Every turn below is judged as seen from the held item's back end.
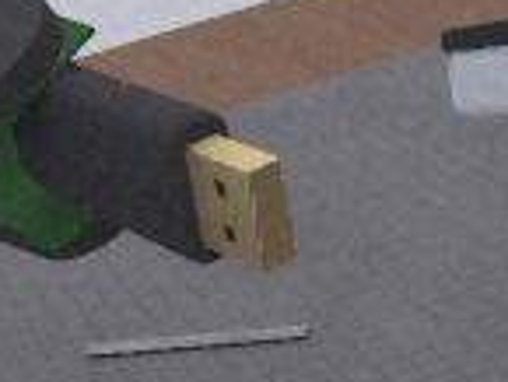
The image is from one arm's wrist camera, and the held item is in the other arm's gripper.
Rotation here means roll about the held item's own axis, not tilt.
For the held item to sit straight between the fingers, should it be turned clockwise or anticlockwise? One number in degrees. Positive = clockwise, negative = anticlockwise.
27.8
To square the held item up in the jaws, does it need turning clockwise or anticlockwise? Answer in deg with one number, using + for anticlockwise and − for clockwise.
-27.8
